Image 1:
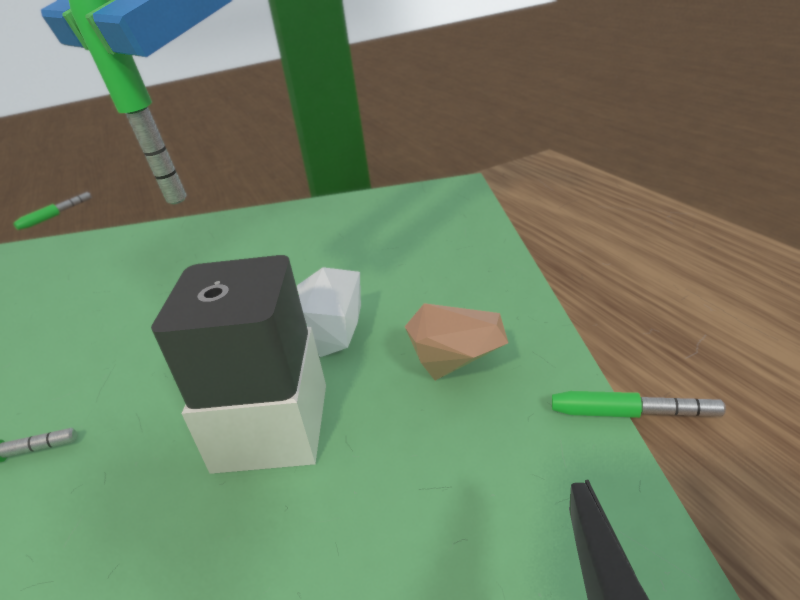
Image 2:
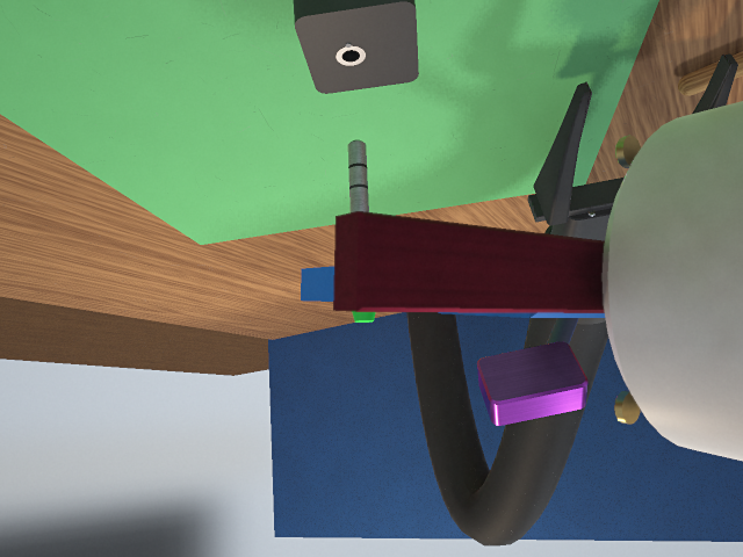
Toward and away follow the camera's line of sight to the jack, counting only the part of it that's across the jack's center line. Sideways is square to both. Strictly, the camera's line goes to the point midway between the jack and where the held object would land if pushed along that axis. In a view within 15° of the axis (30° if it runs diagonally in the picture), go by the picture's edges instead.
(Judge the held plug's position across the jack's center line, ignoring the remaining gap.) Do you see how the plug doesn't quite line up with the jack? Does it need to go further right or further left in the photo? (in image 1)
It needs to go further right.

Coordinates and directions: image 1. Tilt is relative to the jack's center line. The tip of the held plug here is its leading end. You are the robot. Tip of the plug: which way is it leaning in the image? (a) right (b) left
a

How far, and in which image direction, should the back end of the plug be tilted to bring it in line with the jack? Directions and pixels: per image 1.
4° to the right

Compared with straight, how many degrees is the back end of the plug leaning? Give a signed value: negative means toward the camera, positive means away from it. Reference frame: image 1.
-2°

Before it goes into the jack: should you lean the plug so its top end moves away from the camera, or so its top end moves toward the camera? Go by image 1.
away

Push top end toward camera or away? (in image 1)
away
